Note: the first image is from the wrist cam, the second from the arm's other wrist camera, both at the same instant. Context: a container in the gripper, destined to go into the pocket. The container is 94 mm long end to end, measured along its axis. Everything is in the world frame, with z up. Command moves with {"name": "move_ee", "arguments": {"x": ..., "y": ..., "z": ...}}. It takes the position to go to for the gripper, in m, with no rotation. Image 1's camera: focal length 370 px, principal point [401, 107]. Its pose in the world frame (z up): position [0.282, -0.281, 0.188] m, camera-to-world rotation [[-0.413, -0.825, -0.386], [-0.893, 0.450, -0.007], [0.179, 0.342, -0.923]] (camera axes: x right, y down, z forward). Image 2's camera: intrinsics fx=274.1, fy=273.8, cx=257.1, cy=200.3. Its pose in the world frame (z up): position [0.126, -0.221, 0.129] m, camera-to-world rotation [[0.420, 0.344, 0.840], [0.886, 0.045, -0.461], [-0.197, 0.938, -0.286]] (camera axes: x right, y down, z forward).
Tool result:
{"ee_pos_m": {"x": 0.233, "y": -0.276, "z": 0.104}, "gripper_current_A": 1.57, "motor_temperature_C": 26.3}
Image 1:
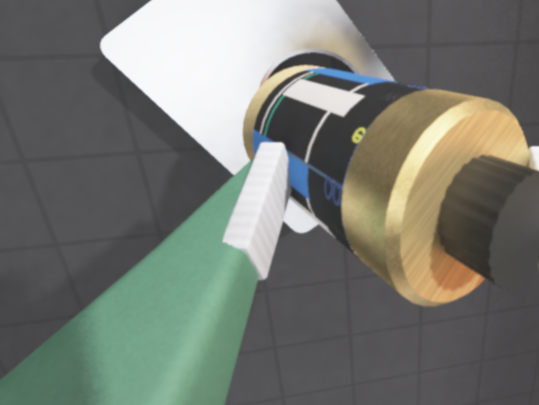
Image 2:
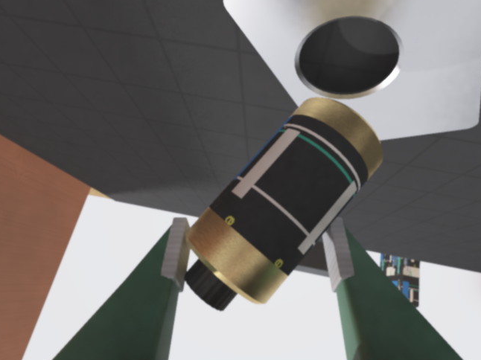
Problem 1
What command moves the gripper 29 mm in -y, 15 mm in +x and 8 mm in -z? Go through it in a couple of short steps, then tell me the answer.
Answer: Now at {"x": 0.233, "y": -0.276, "z": 0.104}
Move by {"x": 0.015, "y": -0.029, "z": -0.008}
x: 0.233 + 0.015 = 0.248
y: -0.276 - 0.029 = -0.305
z: 0.104 - 0.008 = 0.096
=> {"name": "move_ee", "arguments": {"x": 0.248, "y": -0.305, "z": 0.096}}
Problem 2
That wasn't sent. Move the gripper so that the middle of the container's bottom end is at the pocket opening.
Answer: {"name": "move_ee", "arguments": {"x": 0.229, "y": -0.277, "z": 0.068}}
